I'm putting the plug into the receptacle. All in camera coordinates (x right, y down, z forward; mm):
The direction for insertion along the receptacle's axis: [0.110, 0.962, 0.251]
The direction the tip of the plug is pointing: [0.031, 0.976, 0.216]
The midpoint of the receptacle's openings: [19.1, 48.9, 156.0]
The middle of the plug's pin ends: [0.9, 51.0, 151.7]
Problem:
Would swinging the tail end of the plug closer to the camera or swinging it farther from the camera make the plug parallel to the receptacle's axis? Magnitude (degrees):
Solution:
2 deg closer
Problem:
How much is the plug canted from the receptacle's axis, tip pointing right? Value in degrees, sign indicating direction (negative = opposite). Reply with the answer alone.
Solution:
-5
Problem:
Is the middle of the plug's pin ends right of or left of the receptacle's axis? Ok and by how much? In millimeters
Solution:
18 mm left
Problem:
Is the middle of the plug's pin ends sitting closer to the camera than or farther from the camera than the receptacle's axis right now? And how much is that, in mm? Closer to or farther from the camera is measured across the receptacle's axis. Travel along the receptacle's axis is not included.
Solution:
5 mm closer
